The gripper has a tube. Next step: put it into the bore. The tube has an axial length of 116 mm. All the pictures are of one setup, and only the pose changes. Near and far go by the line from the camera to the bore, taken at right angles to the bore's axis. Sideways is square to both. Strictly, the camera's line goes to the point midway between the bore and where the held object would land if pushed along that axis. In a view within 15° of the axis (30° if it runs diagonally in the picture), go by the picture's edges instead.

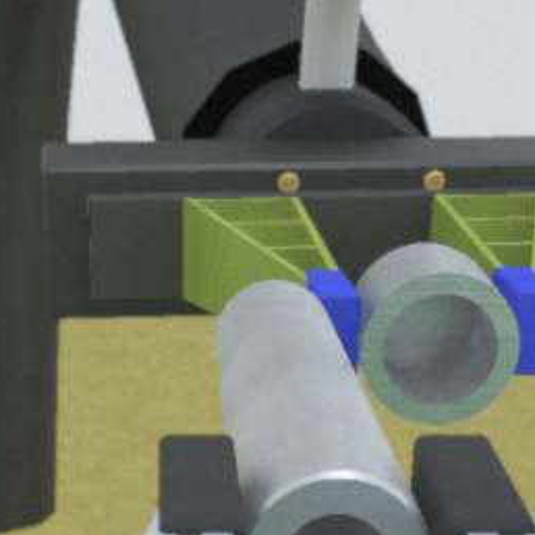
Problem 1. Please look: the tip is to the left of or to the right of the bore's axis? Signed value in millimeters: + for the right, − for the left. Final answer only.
-26.8
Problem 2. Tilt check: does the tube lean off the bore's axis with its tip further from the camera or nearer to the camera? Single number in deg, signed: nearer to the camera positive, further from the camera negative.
-5
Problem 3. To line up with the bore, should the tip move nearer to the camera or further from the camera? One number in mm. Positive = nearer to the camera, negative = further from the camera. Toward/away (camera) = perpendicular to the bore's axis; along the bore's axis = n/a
-17.4
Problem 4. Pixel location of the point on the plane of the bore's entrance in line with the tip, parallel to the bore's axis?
(270, 324)

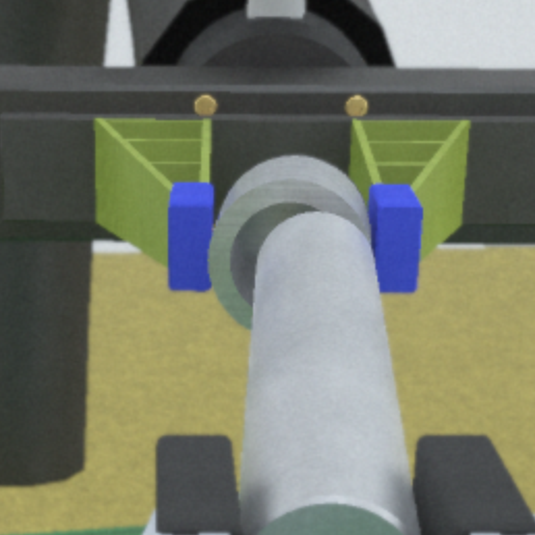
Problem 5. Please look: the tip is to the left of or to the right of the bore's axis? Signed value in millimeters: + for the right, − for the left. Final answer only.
4.7
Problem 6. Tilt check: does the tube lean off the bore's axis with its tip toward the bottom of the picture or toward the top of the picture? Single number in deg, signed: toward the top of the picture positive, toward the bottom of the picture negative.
2
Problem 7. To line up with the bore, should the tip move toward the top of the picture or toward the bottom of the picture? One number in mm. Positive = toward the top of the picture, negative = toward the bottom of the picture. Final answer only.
-0.2
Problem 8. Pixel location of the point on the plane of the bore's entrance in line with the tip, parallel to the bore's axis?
(315, 261)

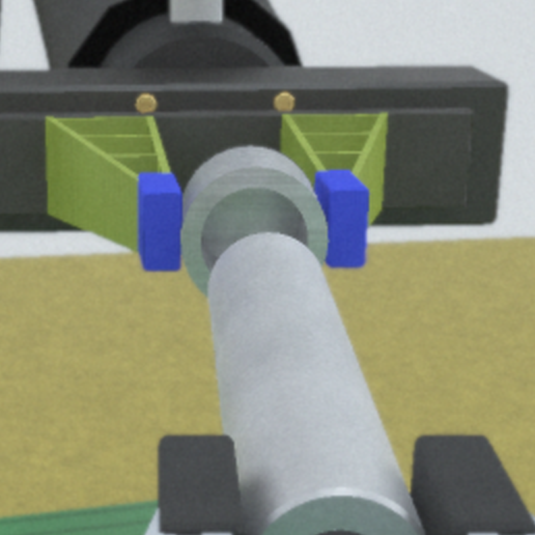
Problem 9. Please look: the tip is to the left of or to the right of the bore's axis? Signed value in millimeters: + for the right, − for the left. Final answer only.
0.0
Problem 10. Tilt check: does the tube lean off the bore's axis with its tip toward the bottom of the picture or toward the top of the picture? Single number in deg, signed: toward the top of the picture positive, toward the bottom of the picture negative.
0
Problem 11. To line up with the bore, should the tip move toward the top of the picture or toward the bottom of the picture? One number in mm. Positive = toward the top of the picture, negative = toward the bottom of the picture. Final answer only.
0.0
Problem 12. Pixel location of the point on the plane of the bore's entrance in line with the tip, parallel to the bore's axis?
(254, 241)

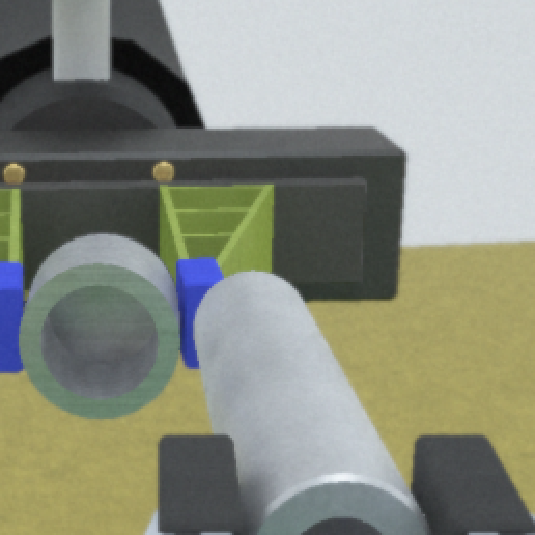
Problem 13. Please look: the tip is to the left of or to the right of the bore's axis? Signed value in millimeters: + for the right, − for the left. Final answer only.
27.3
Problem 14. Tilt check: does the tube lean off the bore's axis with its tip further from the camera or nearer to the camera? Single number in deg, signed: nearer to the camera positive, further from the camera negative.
-4
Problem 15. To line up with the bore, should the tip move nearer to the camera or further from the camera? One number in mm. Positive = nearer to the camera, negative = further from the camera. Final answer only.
-2.8
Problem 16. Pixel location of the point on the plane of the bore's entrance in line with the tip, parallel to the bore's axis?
(250, 323)

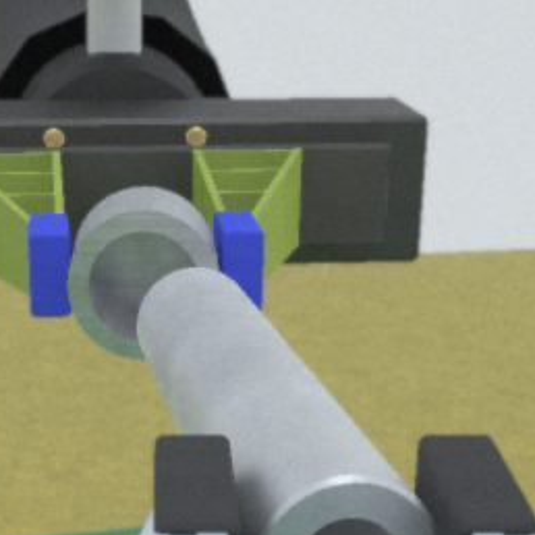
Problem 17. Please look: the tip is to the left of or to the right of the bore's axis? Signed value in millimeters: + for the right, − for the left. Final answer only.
9.2
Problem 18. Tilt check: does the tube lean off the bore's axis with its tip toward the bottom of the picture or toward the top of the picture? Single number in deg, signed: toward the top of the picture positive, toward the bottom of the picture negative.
-3
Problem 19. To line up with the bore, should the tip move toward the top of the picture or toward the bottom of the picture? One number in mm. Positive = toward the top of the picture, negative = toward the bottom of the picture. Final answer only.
0.7
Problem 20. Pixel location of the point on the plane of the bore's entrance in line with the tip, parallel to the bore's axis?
(192, 290)

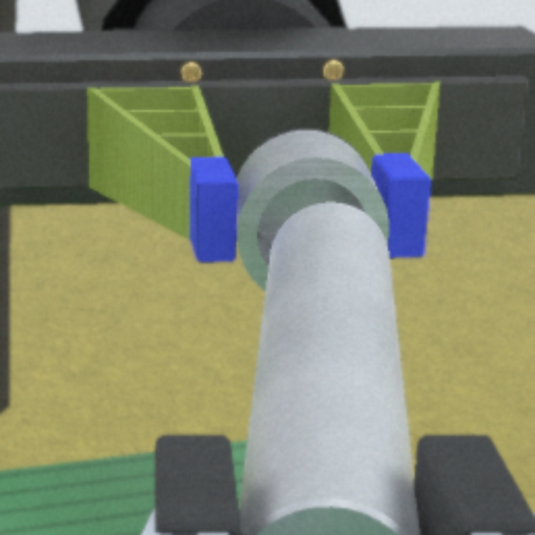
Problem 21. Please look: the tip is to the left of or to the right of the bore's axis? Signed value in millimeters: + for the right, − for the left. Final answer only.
1.3
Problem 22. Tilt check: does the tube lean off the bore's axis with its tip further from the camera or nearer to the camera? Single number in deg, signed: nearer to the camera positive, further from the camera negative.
-2
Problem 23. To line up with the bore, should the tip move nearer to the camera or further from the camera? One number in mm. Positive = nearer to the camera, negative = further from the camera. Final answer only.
-3.7
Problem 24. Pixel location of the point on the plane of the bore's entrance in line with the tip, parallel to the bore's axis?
(313, 213)

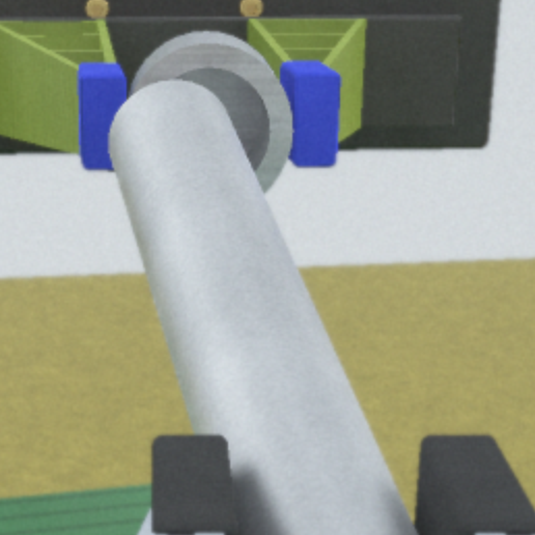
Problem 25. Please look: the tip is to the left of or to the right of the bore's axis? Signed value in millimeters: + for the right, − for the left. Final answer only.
-6.7
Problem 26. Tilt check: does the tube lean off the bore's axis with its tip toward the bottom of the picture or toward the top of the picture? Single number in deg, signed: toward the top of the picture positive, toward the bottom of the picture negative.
17
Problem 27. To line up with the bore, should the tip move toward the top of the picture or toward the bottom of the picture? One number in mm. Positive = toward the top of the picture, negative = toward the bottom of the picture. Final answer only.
-0.5
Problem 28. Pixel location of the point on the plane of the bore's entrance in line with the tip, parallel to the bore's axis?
(169, 128)
